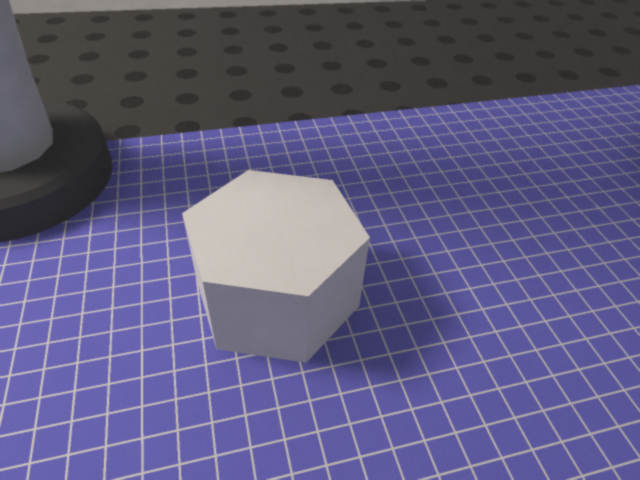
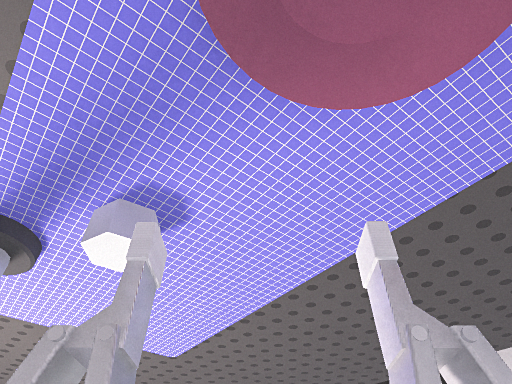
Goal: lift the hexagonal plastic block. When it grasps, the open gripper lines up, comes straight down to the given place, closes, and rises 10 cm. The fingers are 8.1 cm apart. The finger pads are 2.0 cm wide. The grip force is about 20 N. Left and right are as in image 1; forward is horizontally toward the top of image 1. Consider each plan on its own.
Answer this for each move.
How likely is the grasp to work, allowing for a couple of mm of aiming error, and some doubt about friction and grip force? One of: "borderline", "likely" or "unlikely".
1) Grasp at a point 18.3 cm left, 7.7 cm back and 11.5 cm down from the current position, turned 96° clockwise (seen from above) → unlikely
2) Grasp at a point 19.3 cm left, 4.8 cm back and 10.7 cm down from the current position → likely
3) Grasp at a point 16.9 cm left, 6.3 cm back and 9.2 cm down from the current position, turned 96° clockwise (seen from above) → unlikely
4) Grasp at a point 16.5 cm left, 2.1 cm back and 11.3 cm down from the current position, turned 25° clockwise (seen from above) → borderline
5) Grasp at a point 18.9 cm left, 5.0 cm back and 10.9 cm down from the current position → likely
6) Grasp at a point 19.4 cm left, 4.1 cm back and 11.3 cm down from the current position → likely
